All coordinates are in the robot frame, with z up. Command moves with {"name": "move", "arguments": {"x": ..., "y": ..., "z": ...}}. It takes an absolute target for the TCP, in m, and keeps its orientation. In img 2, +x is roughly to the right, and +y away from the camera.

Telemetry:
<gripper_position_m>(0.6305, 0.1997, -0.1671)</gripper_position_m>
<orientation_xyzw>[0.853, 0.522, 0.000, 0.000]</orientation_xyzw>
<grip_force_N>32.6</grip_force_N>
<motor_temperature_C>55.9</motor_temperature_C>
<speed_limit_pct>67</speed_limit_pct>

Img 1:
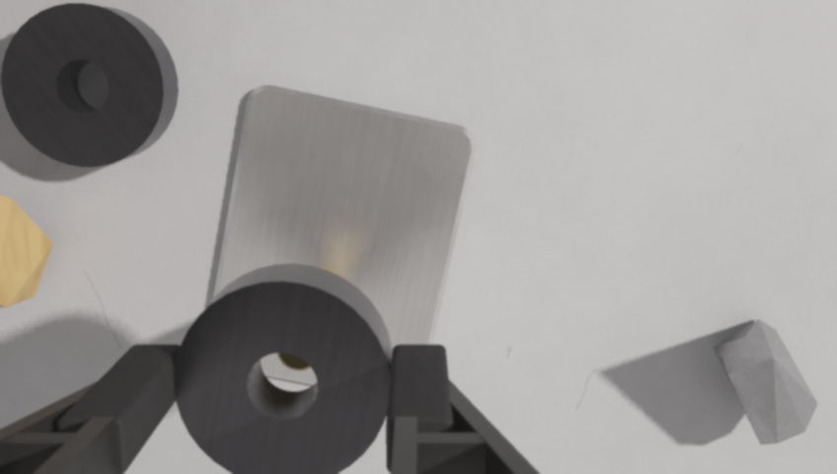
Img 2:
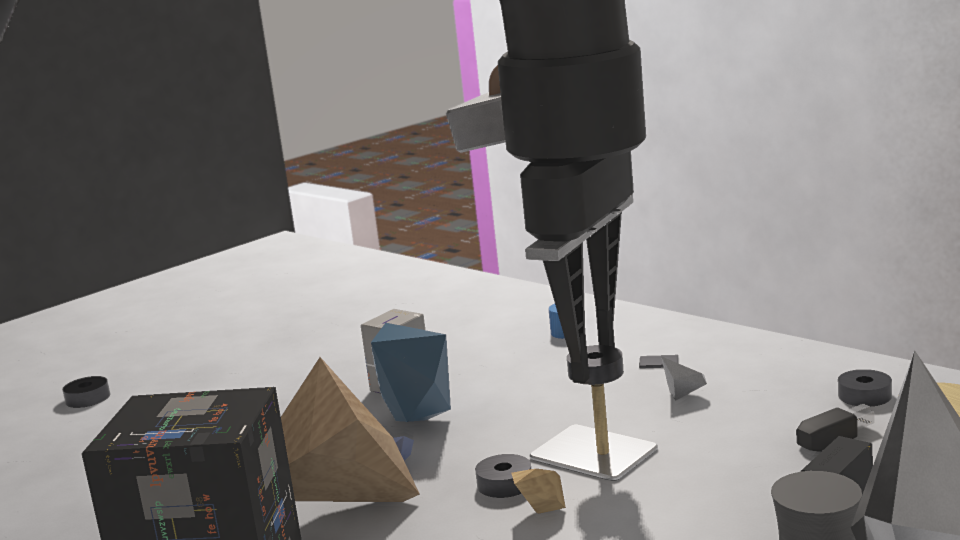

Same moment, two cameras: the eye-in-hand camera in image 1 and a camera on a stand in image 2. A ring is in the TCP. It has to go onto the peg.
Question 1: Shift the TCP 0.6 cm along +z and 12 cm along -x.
{"name": "move", "arguments": {"x": 0.5105, "y": 0.1997, "z": -0.1611}}
